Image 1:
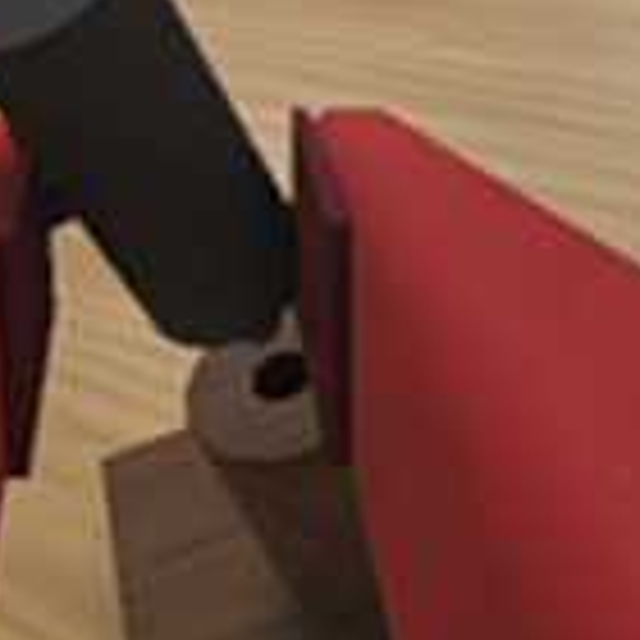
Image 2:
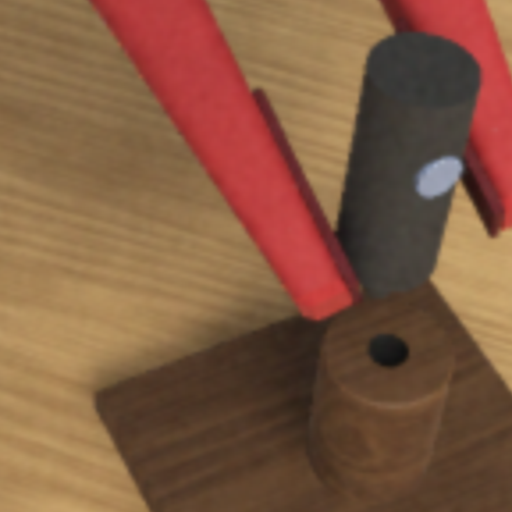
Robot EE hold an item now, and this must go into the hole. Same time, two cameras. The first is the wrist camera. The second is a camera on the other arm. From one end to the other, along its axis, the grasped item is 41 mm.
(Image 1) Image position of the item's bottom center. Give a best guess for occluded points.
(263, 330)

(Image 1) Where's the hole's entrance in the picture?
(281, 375)

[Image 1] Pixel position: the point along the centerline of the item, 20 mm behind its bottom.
(164, 177)

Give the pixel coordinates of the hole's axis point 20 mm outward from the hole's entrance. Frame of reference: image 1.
(204, 225)

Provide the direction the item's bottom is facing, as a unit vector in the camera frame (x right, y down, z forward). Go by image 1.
[0.39, 0.62, 0.68]

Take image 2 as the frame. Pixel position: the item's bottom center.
(376, 289)

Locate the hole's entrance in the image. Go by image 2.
(388, 350)

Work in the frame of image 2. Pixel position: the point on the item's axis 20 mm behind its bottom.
(398, 189)

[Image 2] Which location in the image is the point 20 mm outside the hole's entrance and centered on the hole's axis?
(406, 264)

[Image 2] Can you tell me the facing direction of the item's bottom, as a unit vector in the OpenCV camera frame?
[-0.07, 0.71, 0.70]

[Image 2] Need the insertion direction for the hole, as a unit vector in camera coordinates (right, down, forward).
[-0.03, 0.65, 0.76]

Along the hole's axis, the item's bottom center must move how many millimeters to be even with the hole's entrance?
10.2 mm

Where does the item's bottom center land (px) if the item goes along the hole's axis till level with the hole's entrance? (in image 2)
(368, 332)

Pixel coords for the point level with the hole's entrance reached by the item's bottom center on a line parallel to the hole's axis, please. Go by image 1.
(300, 403)

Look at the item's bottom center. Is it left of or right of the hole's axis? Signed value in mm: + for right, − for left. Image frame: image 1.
0.4

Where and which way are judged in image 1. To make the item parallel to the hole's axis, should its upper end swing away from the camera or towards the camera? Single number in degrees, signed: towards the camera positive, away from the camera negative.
-2.5

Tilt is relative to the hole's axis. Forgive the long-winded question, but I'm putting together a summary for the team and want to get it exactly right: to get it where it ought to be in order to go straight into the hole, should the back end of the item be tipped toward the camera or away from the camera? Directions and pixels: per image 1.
Away

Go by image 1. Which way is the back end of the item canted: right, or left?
It's canted left.

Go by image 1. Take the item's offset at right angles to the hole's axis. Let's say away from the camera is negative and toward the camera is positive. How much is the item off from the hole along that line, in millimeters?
+4.1 mm
